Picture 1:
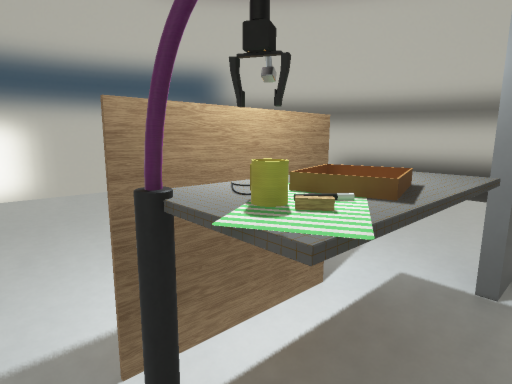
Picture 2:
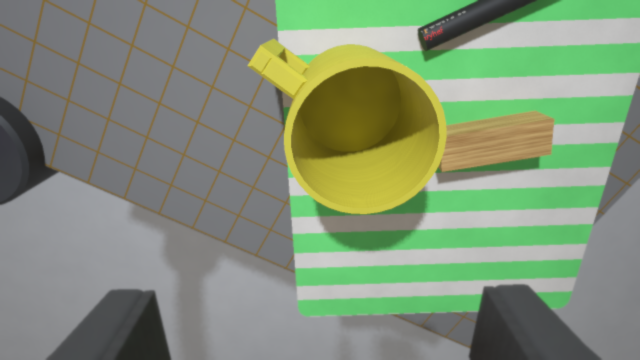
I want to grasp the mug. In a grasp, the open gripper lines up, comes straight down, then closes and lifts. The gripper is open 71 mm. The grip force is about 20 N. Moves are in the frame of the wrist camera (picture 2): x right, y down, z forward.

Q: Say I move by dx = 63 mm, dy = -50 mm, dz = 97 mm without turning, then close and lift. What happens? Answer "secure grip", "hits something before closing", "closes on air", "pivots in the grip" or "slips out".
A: closes on air

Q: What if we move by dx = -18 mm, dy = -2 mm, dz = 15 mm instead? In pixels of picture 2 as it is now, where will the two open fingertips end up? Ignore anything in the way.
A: [122, 296] and [384, 293]

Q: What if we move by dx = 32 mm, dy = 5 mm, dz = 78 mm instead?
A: [312, 266] and [474, 264]

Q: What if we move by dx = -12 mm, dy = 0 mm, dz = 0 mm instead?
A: [110, 326] and [421, 322]

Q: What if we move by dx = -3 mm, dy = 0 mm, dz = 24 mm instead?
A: [187, 293] and [429, 290]

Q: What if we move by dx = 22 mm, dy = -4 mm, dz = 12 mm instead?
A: [267, 291] and [538, 288]

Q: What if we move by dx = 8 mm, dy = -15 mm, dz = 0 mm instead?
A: [200, 259] and [510, 255]

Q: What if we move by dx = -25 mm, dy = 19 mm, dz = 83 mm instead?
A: [187, 296] and [344, 294]
